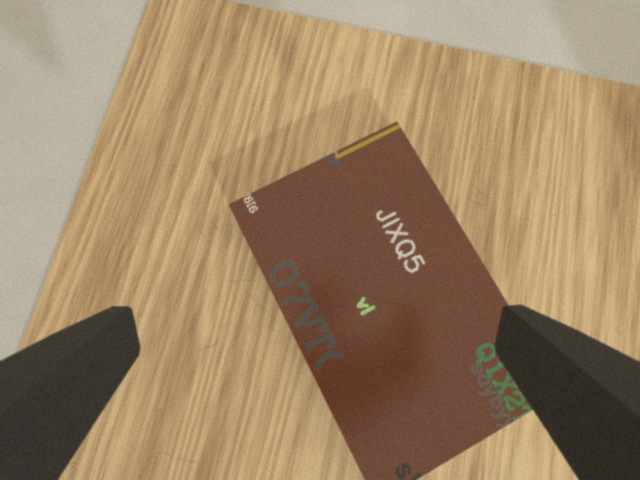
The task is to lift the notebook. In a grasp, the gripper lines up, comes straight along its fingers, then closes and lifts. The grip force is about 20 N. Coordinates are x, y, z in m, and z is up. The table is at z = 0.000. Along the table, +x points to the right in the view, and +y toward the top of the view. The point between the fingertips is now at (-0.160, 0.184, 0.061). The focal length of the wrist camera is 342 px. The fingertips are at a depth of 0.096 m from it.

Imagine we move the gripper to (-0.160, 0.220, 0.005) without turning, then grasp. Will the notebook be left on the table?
Yes.

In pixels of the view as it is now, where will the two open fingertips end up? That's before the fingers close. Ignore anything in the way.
(207, 236) and (428, 235)

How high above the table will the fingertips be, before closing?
0.005 m
